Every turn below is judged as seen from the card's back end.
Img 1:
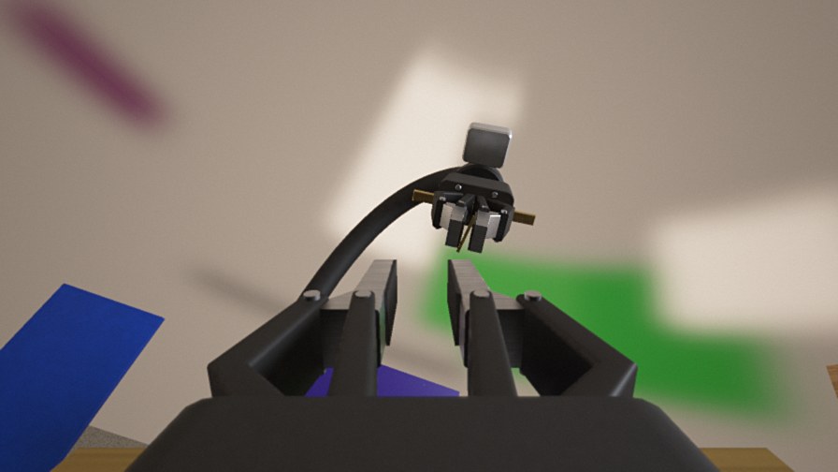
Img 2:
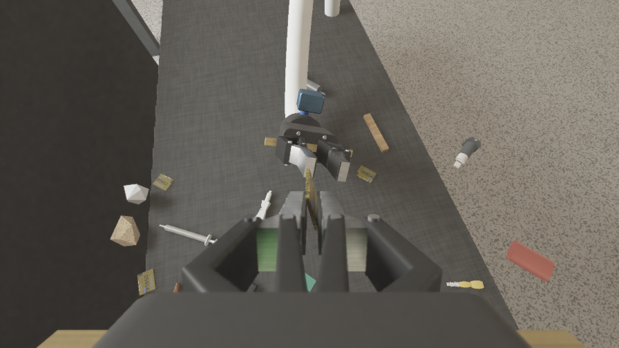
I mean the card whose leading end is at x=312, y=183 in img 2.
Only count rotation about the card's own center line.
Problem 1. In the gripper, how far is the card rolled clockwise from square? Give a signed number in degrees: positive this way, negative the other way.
-13
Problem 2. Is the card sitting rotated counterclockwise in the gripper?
yes
